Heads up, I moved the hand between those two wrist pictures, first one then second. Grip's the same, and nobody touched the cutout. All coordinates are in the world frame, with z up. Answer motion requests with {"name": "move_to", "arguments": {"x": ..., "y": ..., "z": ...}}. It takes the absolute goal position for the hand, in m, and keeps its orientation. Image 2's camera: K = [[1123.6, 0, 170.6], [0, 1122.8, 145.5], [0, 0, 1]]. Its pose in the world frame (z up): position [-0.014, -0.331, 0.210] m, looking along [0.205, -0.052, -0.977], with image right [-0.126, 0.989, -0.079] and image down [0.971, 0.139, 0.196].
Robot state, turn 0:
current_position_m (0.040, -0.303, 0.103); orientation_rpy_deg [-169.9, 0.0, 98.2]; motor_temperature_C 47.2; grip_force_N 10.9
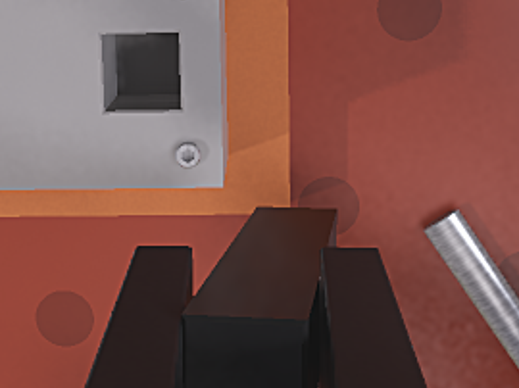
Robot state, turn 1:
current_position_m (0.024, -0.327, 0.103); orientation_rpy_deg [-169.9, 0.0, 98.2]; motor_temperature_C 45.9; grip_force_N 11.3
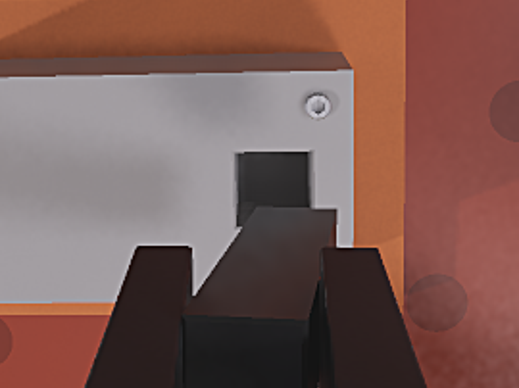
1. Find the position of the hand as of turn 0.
(0.040, -0.303, 0.103)
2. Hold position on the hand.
{"name": "move_to", "arguments": {"x": 0.024, "y": -0.327, "z": 0.103}}
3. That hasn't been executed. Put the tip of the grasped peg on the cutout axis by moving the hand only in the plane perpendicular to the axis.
{"name": "move_to", "arguments": {"x": 0.023, "y": -0.330, "z": 0.103}}
